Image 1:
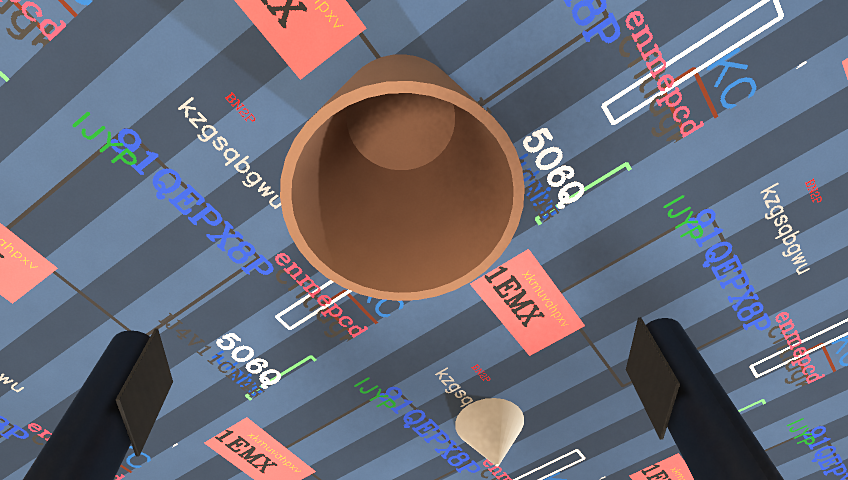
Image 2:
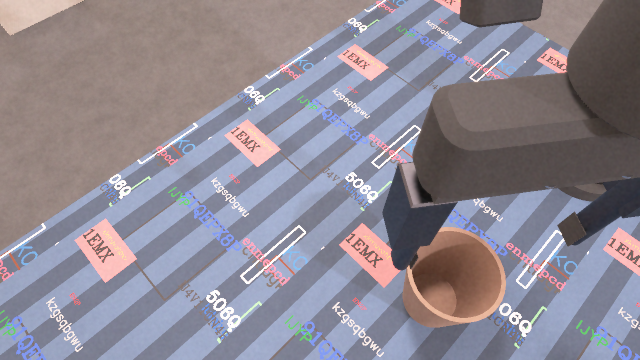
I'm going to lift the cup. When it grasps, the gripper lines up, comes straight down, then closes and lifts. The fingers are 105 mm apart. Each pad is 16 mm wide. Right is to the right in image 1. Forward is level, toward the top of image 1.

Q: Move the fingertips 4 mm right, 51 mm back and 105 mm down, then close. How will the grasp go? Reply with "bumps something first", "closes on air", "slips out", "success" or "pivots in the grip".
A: closes on air
